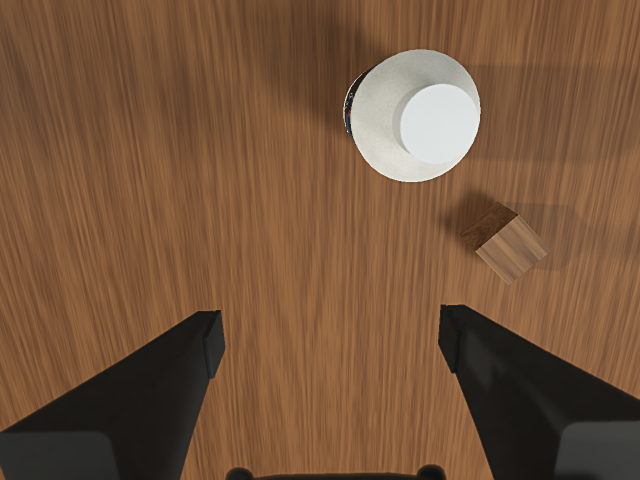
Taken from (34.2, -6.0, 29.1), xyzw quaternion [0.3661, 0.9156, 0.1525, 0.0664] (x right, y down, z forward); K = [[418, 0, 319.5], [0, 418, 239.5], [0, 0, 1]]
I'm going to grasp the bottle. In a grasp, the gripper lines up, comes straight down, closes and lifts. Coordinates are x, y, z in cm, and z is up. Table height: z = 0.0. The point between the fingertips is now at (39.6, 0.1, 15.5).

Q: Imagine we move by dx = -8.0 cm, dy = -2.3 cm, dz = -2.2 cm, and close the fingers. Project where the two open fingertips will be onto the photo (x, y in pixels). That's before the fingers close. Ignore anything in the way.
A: (336, 126) and (557, 119)

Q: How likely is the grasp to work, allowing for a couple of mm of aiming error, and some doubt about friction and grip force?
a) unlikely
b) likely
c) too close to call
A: c
